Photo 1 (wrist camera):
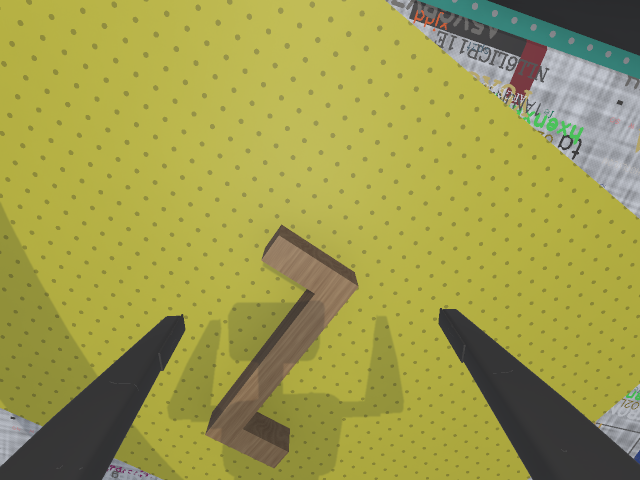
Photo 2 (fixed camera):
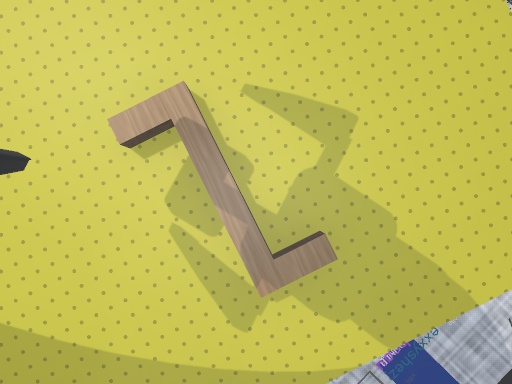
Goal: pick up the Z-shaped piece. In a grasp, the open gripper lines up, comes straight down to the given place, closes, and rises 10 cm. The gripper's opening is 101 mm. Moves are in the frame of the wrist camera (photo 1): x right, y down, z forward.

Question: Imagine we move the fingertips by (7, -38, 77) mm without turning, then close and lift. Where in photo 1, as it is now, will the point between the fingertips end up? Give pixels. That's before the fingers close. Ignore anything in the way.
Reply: (326, 228)

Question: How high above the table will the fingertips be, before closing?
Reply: 13 mm

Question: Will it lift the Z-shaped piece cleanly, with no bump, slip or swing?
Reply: No

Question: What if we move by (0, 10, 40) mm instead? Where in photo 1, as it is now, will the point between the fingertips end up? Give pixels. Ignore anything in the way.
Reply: (314, 322)

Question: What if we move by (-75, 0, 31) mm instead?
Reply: (156, 305)

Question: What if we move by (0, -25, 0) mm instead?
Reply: (312, 255)

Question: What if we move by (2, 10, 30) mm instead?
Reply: (317, 326)
